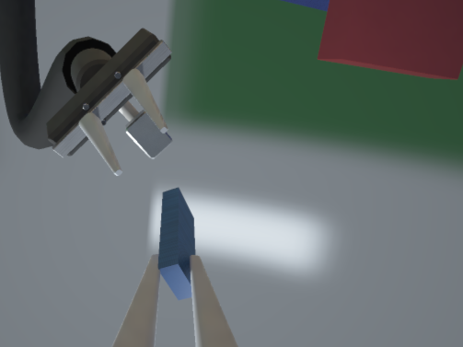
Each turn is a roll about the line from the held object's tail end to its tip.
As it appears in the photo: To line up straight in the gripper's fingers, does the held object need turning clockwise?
Yes
